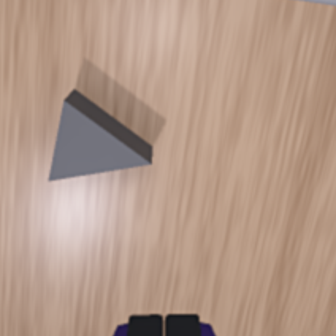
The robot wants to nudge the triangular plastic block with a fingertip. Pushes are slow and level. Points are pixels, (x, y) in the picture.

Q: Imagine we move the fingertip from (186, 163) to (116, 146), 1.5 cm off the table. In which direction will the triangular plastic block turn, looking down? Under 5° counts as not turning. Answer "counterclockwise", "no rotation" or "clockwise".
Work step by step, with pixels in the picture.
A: In the picture, it goes mostly left.
The center of mass is at (92, 140).
The push's line passes through the center of mass.
Pushing left, through the center of mass, slides it with almost no turn.
Answer: no rotation
